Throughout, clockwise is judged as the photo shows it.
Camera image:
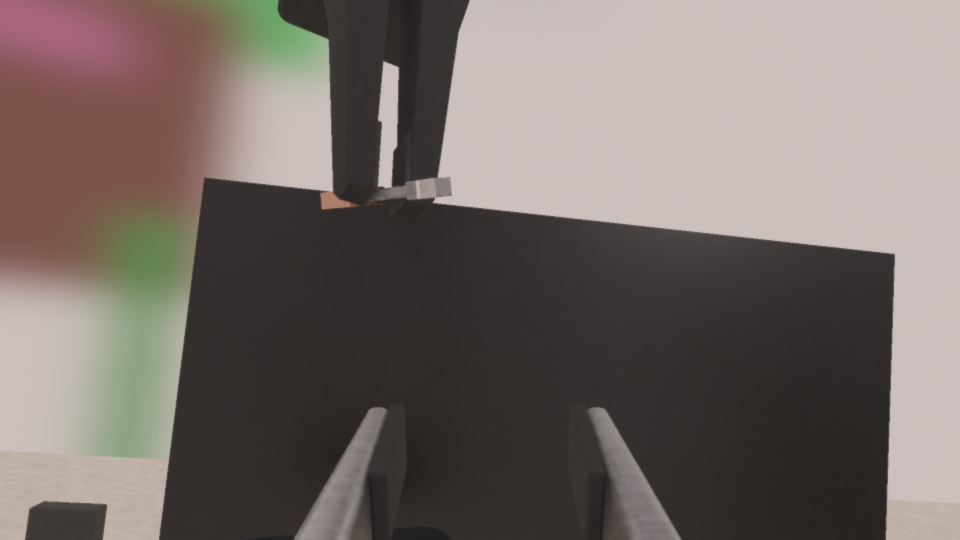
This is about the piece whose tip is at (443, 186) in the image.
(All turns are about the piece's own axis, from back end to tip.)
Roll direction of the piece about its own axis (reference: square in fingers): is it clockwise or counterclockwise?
counterclockwise

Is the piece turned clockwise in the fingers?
no
